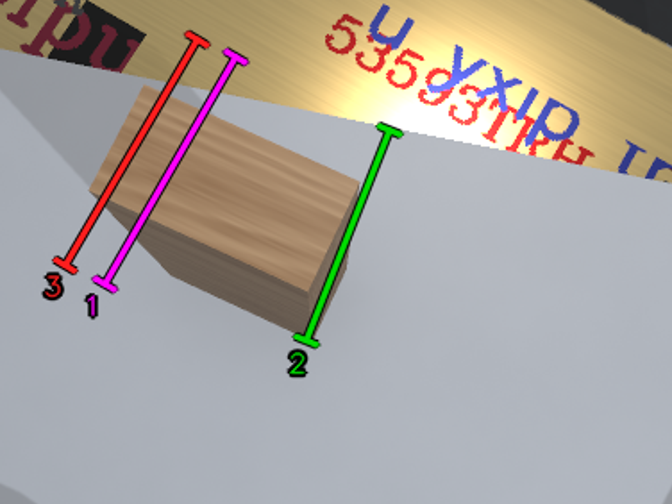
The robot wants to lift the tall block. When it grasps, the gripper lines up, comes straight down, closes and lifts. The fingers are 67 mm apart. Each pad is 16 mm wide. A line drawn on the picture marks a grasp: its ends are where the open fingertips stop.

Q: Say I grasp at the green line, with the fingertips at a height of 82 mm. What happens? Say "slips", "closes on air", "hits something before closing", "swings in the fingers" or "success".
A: success
